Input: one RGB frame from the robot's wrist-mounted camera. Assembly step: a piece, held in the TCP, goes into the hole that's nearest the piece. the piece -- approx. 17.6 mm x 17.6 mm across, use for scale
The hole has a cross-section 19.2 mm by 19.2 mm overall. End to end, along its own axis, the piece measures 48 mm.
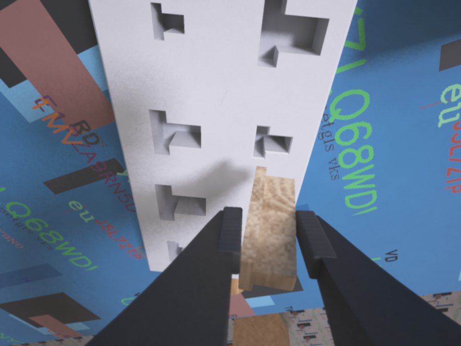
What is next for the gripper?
Swing the piece's tail end 7° right, pivoting on its tip. Turn it 3° clockwise, as seen from its tail end. Move the piece 1.6 mm right and 4.9 mm toward the camera. Then push it straight in.
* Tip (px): x=274, y=182
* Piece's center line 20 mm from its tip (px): x=271, y=214
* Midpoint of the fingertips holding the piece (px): x=268, y=217
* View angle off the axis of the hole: 30°
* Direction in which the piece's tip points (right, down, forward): [0.17, -0.60, 0.78]
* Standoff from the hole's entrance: 27.5 mm
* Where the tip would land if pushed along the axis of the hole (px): x=270, y=152
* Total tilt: 7°
